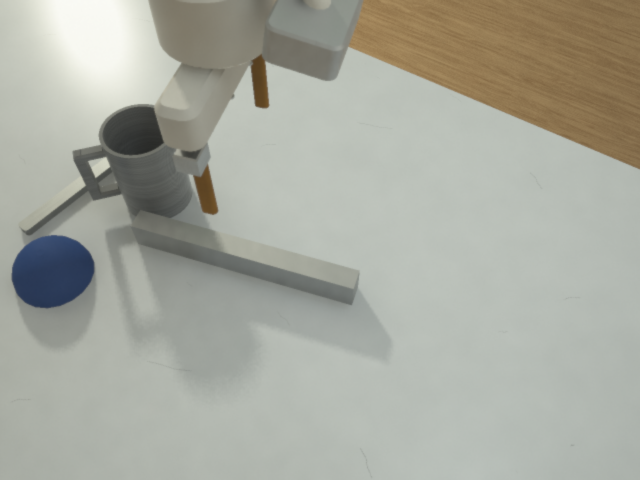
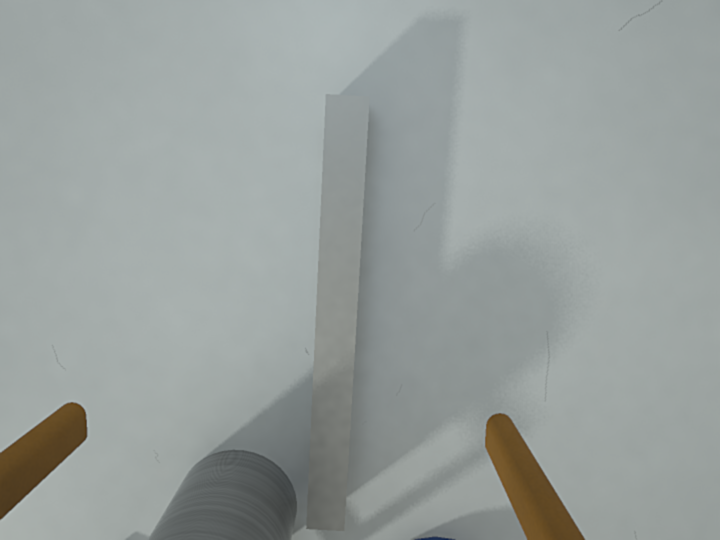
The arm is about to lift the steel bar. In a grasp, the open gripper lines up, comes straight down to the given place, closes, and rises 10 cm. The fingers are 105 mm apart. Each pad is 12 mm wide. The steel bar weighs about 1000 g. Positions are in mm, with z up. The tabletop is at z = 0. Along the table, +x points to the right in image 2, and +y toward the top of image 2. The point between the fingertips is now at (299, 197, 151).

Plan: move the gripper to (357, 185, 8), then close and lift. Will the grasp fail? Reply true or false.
true

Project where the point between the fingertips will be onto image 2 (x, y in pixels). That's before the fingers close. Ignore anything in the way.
(433, 325)
